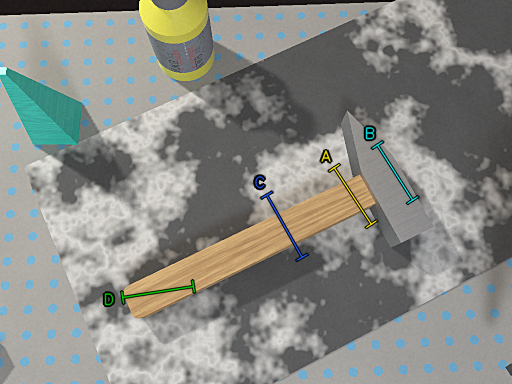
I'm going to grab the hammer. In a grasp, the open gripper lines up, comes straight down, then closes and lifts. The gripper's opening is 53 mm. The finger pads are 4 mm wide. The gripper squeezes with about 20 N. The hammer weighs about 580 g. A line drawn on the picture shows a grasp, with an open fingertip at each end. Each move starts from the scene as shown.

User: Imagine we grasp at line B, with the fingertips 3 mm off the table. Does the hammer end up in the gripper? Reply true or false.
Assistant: false

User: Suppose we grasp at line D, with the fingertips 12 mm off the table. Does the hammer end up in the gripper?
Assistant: No

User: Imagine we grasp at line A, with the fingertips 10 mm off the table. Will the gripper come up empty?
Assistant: No
